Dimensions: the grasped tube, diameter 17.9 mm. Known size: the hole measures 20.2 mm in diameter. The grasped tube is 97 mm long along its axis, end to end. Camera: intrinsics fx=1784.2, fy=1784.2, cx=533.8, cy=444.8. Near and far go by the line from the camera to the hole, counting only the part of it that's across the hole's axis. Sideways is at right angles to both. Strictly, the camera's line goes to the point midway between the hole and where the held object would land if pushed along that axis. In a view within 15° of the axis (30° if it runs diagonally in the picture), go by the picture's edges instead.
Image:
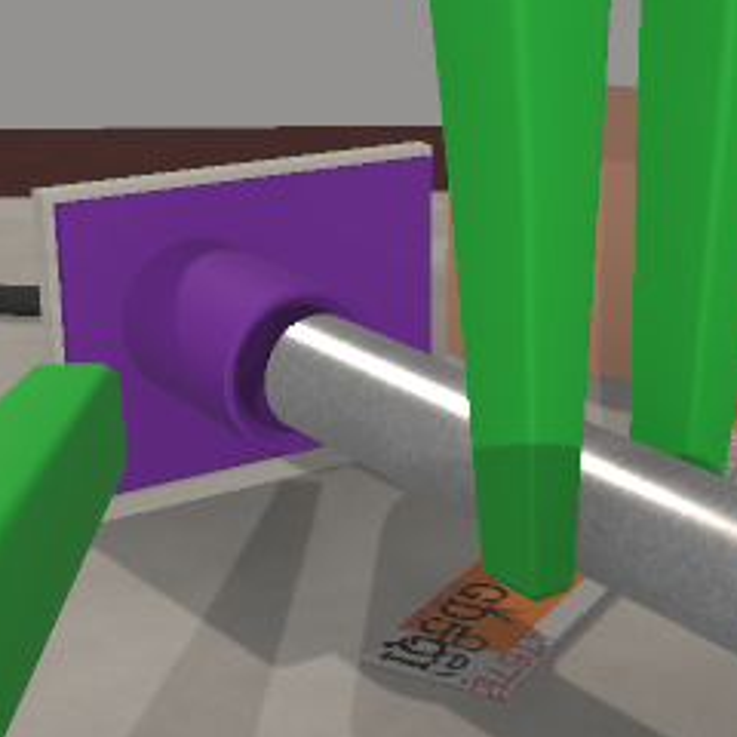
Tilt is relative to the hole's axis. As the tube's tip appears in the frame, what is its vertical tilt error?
Tip tilted down
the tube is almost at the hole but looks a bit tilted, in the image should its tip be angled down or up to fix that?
its tip should be angled up.
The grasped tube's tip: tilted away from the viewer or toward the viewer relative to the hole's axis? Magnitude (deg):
Toward, 2°
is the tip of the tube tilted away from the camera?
no
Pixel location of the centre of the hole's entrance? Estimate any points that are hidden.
(302, 372)
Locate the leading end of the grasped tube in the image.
(316, 372)
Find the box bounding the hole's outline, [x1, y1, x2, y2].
[243, 307, 358, 435]
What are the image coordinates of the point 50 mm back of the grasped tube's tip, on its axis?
(535, 474)
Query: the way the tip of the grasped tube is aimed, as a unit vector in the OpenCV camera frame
[-0.65, -0.29, 0.70]
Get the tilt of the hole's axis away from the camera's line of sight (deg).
35°
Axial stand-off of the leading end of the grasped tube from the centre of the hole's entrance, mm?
5 mm
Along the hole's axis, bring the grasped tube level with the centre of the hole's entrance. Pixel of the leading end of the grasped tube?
(300, 364)
